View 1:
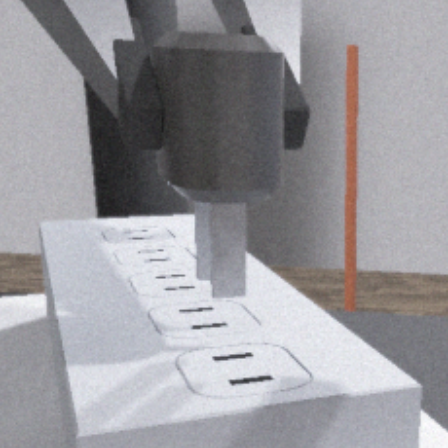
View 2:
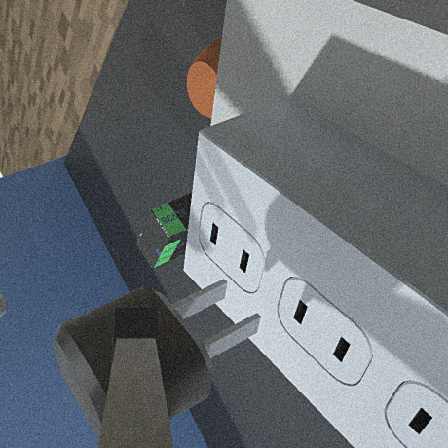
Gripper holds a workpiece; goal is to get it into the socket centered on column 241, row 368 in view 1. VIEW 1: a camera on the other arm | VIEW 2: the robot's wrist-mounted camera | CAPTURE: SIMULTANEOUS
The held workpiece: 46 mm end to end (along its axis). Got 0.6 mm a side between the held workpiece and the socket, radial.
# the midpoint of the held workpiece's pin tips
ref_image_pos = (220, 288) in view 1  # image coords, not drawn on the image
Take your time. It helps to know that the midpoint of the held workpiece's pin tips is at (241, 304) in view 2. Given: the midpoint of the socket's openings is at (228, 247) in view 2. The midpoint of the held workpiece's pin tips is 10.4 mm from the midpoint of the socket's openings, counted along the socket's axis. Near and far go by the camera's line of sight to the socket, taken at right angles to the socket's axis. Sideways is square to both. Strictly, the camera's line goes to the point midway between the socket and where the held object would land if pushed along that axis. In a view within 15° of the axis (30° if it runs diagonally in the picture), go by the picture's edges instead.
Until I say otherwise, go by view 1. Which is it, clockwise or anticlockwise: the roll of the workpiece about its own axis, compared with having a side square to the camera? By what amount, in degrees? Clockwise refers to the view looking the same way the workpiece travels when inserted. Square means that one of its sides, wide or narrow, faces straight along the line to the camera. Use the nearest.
13° anticlockwise
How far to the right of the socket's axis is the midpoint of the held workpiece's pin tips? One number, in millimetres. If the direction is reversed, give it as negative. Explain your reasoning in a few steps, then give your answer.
Tip at (220, 288), socket at (241, 368)
Gap along the axis ≈ 10.4 mm
Pushed straight in, it lands at (222, 339)
Its miss has a component of 18.3 px to the left
Scale that way ≈ 5.48 px/mm
Offset = 18.3 / 5.48 = 3.3 mm
=> -3.3
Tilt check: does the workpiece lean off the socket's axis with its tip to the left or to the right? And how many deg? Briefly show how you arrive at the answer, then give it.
Tip at (220, 288)
30 mm back along its center line: (217, 128)
If it were straight, that would be at (214, 127)
The difference has a component of 3.1 px to the right
At about 5.66 px/mm, that's 3.1 / 5.66 = 0.5 mm
Its tail end leans asin(0.5 / 30) = 1° that way, so its tip points to the left
=> 1° left
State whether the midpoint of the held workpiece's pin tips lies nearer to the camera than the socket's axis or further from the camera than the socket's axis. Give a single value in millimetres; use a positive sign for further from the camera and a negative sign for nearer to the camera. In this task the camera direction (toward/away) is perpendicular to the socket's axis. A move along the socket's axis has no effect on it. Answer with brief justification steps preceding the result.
View 1: tip at (220, 288), socket at (241, 368)
View 2: tip at (241, 304), socket at (228, 247)
Let g be the gap along the axis, d the offset away from view 1's camera, and s the offset to the right in view 1
s ≈ -3.3 mm
In view 1 it looks 15.5 mm out along the axis: 0.94 g + 0.34 d = 15.5
In view 2 it looks 14.2 mm across the axis (down is positive): 0.93 d + 0.37 s = 14.2
Solving: g = 10.5 mm, d = 16.6 mm
=> +16.6
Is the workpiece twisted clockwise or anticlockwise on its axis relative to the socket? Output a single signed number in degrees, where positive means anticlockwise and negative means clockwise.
+1
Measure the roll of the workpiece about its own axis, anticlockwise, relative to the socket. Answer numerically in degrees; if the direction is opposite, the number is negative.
+1
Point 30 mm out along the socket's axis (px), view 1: (236, 198)
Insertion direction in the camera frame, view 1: [-0.02, 0.96, 0.28]
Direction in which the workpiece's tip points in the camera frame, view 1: [-0.05, 0.95, 0.30]
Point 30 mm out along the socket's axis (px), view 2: (139, 291)
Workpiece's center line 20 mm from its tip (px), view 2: (175, 338)
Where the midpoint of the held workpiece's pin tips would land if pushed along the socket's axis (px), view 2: (271, 287)
